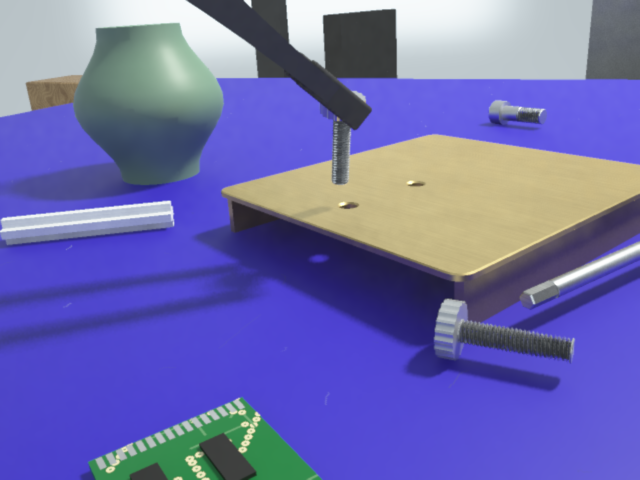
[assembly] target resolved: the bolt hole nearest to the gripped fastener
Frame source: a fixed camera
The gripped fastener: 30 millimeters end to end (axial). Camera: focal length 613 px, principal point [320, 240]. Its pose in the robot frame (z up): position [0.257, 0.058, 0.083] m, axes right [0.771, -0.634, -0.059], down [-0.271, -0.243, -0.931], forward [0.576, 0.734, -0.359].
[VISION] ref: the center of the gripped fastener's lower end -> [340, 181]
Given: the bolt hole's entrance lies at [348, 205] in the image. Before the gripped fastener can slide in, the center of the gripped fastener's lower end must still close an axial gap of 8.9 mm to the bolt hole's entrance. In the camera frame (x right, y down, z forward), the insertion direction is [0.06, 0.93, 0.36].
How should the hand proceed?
Tilt the gripped fastener's tail end 4.2° left and 15.5° away from the camera, pivoting on its lower end. Move the gripped fastener 2 mm right and 1 mm away from the camera. Then slide it straight in.
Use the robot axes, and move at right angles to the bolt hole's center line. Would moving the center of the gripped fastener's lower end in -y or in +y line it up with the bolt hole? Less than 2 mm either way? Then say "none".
none
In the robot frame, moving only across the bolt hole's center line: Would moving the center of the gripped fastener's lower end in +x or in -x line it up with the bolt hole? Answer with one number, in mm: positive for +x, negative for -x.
2
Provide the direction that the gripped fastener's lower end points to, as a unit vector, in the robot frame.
[0.12, 0.25, -0.96]
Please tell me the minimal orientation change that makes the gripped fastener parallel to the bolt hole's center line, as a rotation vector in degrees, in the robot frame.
[-15, 7, 0]
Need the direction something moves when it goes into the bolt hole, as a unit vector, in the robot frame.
[0.00, 0.00, -1.00]
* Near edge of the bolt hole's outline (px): [348, 208]
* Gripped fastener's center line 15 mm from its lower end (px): [341, 141]
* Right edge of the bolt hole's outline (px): [357, 204]
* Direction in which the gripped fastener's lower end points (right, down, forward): [-0.01, 0.80, 0.60]
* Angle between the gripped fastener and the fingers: 49.7°
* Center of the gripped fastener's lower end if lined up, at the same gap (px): [347, 180]
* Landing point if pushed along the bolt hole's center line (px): [341, 206]
